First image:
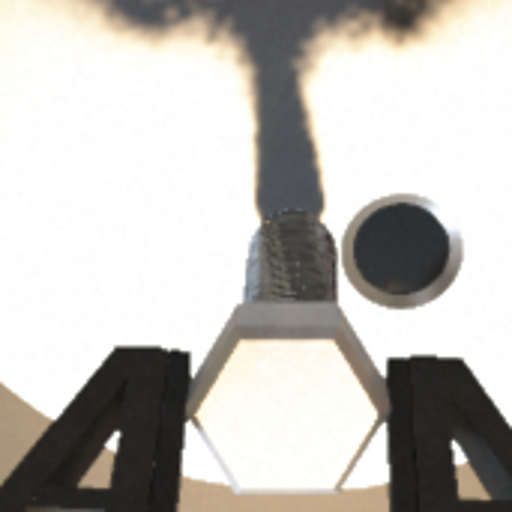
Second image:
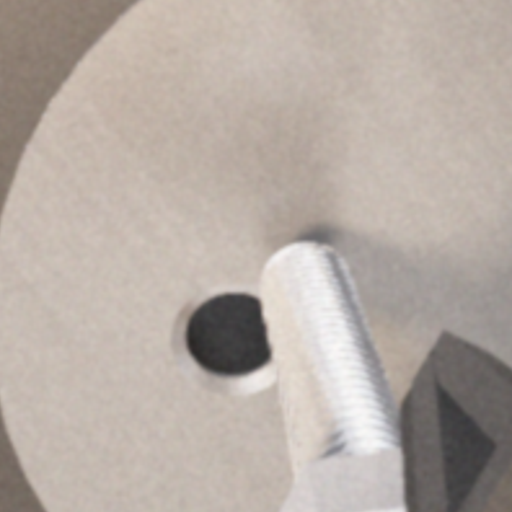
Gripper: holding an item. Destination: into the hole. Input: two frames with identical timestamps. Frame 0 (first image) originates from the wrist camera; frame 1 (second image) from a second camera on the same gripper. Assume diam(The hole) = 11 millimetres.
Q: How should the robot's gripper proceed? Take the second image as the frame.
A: Tilt the item's back end 3.0° left, pivoting on its tip. Move the item 8 mm left and 10 mm away from the camera. Then push it straight in.

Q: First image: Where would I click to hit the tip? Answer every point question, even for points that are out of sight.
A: (292, 251)

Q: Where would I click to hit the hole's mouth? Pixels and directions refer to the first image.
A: (402, 251)

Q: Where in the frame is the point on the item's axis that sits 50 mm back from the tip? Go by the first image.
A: (287, 403)

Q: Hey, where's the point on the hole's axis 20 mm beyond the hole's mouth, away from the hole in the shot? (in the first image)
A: (413, 311)

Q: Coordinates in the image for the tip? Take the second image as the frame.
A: (305, 284)

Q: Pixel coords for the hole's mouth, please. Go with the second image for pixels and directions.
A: (234, 339)

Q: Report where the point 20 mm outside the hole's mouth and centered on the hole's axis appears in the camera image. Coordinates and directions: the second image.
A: (236, 434)

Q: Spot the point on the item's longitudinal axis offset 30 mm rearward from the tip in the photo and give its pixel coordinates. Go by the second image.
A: (346, 435)

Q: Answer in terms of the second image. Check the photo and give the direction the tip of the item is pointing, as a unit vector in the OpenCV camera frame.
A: [-0.16, -0.31, 0.94]

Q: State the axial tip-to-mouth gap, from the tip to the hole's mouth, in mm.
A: 7 mm

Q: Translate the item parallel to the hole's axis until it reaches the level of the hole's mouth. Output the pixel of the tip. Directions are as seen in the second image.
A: (301, 255)

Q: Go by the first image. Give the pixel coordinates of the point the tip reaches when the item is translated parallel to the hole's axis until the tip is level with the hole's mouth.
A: (291, 231)
